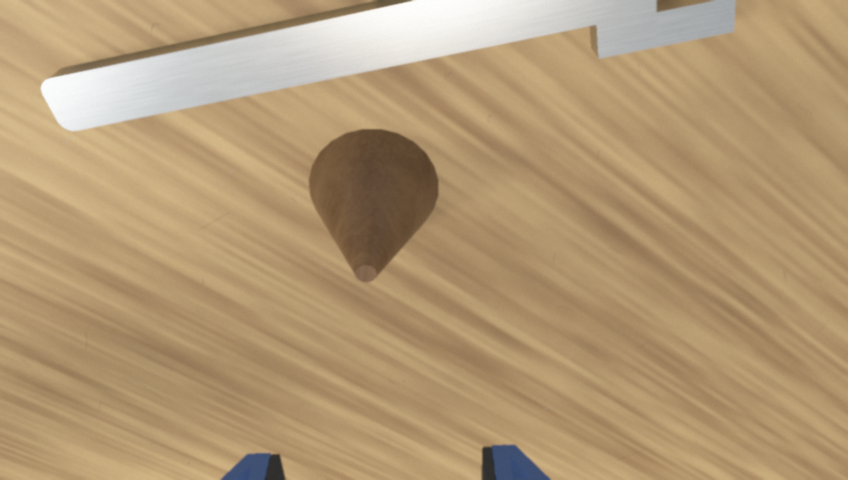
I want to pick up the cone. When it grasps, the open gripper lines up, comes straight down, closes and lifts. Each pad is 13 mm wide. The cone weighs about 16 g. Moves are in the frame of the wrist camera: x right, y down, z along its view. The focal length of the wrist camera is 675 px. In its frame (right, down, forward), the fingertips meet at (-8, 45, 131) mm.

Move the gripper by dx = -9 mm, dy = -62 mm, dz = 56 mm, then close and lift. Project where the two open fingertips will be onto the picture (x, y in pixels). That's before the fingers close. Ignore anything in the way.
(294, 179) and (431, 174)

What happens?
The fingers miss it, and close on air.

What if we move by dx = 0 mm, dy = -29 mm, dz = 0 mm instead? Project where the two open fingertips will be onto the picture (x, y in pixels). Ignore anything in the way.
(285, 324) and (481, 317)

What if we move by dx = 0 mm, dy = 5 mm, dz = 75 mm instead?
(336, 406) and (460, 402)

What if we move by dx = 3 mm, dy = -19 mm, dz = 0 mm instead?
(302, 378) and (498, 371)

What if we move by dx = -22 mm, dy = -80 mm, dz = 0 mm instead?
(171, 60) and (367, 52)
